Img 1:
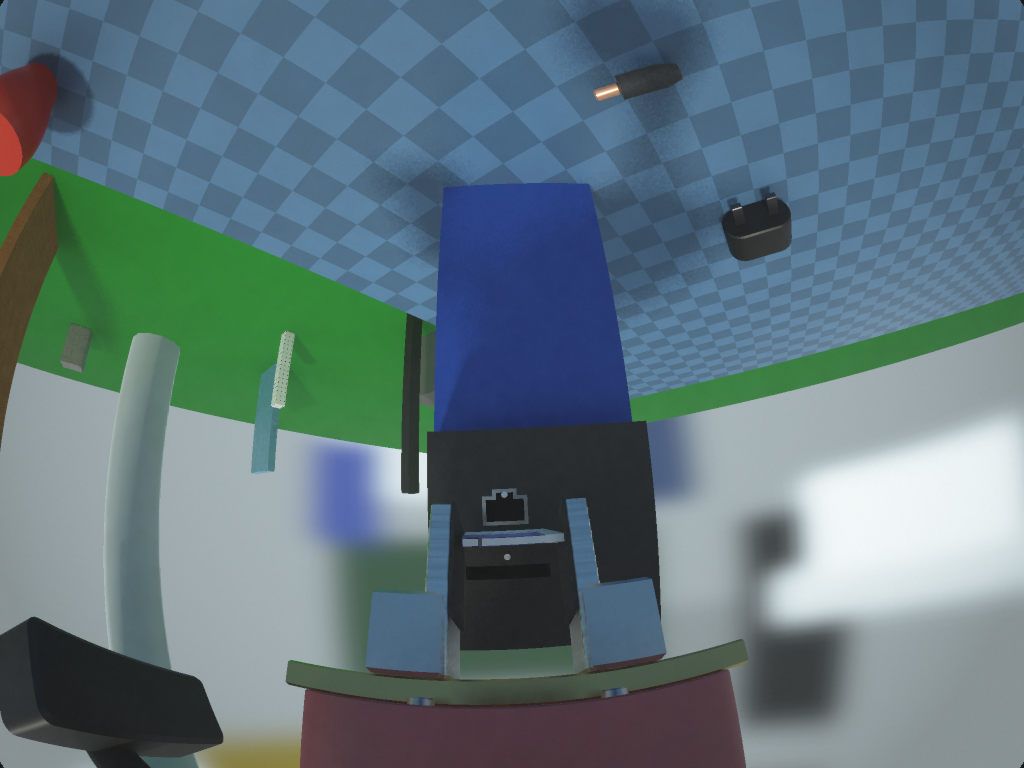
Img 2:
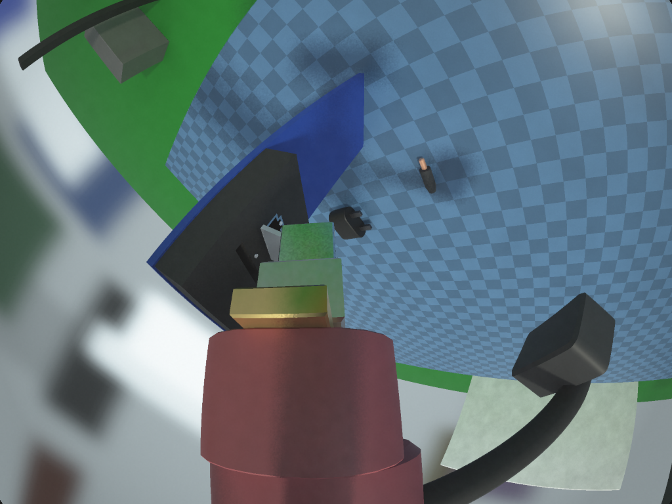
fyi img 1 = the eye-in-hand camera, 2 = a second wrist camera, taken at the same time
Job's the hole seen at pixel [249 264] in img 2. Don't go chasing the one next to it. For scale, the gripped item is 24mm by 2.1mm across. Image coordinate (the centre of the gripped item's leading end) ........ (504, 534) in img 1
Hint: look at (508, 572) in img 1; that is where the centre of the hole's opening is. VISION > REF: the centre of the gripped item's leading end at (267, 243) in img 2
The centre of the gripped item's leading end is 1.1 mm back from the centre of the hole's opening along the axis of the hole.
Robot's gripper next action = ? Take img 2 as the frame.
Tilt the gripped item's tail end 4 degrees towards the camera, pivoting on its leading end. Shift the gripped item 11.5 mm down in the image and 4.6 mm towards the camera. Then guide it straight in.

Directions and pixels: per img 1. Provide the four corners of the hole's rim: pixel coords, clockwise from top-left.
(465, 566), (549, 562), (550, 576), (466, 580)

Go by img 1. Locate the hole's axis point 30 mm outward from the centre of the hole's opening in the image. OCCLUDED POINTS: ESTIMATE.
(507, 591)

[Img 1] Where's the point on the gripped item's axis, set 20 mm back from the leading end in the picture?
(509, 537)

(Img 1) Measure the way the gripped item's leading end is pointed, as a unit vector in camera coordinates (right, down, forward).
[-0.08, 0.32, 0.94]

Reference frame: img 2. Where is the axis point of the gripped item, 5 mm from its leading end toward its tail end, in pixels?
(276, 247)

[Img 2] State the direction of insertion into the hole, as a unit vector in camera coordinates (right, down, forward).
[-0.90, -0.34, 0.29]

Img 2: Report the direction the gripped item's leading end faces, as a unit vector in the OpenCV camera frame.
[-0.90, -0.38, 0.22]

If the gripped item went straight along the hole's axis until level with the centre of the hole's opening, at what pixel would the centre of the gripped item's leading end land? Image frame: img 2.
(265, 242)

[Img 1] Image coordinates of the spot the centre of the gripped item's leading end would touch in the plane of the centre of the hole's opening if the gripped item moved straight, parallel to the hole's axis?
(504, 533)
